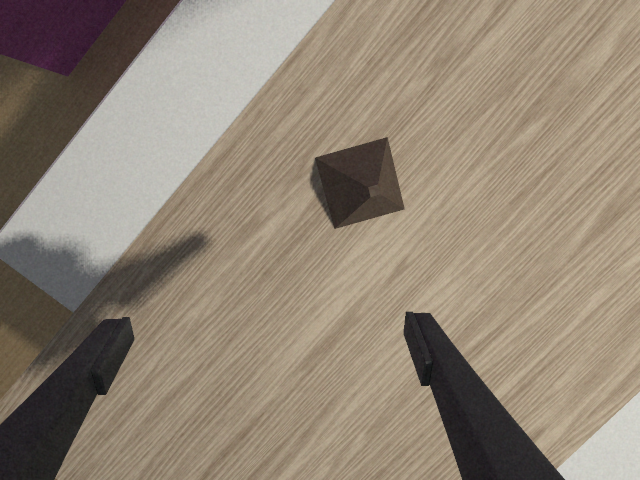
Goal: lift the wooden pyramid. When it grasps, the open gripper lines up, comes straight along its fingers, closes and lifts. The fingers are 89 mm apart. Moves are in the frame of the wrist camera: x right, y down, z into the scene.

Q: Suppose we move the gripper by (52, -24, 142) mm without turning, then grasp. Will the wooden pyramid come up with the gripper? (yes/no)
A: no

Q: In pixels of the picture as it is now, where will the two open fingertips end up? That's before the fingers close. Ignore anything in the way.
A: (305, 247) and (441, 246)

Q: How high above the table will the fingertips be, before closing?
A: 27 mm
